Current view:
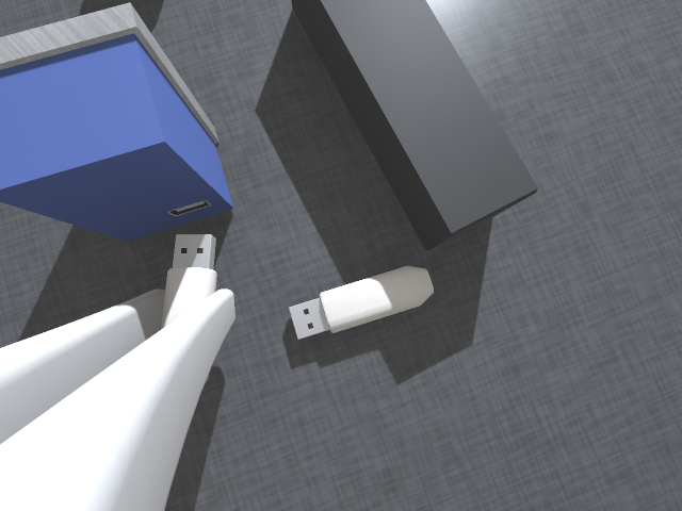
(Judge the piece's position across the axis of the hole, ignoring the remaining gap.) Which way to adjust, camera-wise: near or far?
Far.
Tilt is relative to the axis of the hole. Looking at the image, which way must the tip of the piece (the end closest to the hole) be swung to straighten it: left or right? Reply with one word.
left
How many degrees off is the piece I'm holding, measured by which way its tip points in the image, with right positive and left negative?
19°
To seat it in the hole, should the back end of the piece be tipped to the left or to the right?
right
